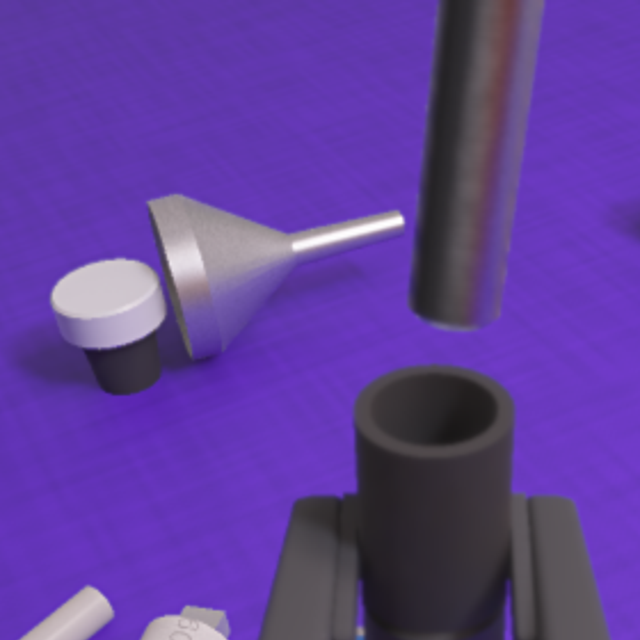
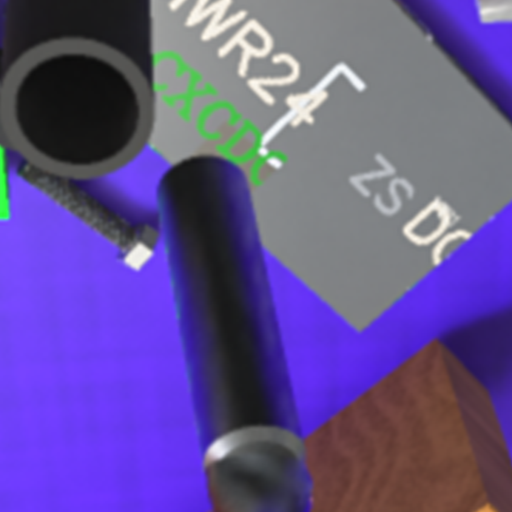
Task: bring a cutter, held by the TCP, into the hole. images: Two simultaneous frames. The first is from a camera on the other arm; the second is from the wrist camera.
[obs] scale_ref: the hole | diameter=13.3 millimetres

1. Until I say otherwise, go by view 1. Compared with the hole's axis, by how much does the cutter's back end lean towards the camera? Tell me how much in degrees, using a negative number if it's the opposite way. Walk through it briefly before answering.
If it were straight, the cutter would be seen about 59° from end-on
It's seen about 68° from end-on
Its back end leans 68 - 59 = 9° further from the camera, so its leading end points nearer to the camera
So: -9

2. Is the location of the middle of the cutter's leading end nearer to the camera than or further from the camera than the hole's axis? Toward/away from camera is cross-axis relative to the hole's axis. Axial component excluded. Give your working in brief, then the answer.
View 1: leading end at [452, 316], hole at [434, 408]
View 2: leading end at [201, 185], hole at [77, 110]
Let g be the gap along the axis, d the offset away from view 1's camera, and s the offset to the right in view 1
s ≈ 1.9 mm
In view 1 it looks 10.2 mm out along the axis: 0.82 g + 0.57 d = 10.2
In view 2 it looks 13.9 mm across the axis (right is positive): 0.93 d - 0.36 s = 13.9
Solving: g = 1.5 mm, d = 15.7 mm
So: Further

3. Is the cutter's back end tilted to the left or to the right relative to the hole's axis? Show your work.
Leading end at [452, 316]
30 mm back along its center line: [486, 35]
If it were straight, that would be at [455, 47]
The difference has a component of 32.3 px to the right
At about 10.19 px/mm, that's 32.3 / 10.19 = 3.2 mm
Its back end leans asin(3.2 / 30) = 6° that way, so its leading end points to the left
So: Right
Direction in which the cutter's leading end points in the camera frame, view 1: [-0.11, 0.85, 0.52]
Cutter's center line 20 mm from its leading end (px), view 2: [226, 314]
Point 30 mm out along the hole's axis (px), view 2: [74, 271]
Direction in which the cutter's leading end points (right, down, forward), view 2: [-0.18, -0.82, 0.54]
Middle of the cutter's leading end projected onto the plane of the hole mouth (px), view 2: [200, 178]
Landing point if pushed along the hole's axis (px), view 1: [452, 328]

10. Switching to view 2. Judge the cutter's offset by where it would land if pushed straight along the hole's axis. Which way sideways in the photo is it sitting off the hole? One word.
right

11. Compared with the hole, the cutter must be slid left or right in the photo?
Left
